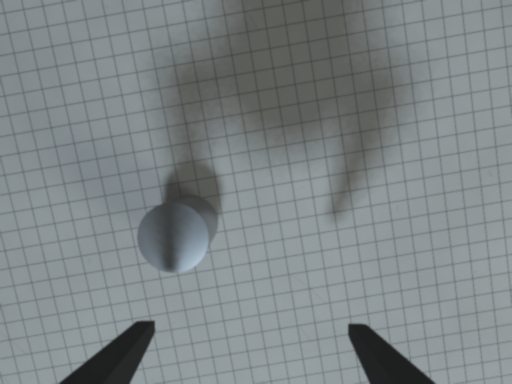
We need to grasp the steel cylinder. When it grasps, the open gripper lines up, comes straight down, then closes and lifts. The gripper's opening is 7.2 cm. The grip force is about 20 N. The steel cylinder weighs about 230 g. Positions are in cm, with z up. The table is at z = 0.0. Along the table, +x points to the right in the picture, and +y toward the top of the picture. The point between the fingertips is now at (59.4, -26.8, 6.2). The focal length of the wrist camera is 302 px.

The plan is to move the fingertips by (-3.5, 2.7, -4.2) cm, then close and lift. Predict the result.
It's held firmly, and lifts cleanly.
